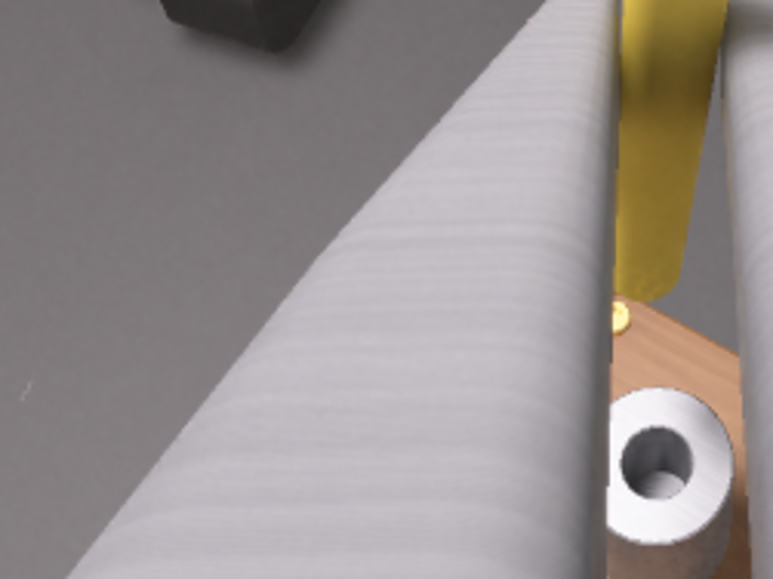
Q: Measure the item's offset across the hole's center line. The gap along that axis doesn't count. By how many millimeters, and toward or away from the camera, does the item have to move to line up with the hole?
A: 10.3 mm toward the camera.
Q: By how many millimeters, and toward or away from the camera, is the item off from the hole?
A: 10.3 mm away from the camera.
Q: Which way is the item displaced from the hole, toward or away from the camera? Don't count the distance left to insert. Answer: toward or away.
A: away
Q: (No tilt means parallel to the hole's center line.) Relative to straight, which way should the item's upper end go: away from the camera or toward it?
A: Its upper end should go away from the camera.
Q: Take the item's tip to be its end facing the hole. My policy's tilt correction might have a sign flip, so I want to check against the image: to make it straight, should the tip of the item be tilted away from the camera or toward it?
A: The tip should be tilted toward the camera.
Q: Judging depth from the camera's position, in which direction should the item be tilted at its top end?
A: Away from the camera's position
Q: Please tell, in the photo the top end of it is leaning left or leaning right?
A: right
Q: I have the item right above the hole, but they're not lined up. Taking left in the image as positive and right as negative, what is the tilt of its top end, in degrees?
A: -4.3°
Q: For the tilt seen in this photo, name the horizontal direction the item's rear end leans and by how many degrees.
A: Right, 4.3°
